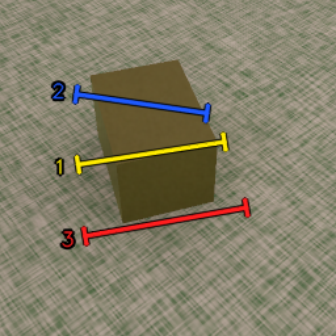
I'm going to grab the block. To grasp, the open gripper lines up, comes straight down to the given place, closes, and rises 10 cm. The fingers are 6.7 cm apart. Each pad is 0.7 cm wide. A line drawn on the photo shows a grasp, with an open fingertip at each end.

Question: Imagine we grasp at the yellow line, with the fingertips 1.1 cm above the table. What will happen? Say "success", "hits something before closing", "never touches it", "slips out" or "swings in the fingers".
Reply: success
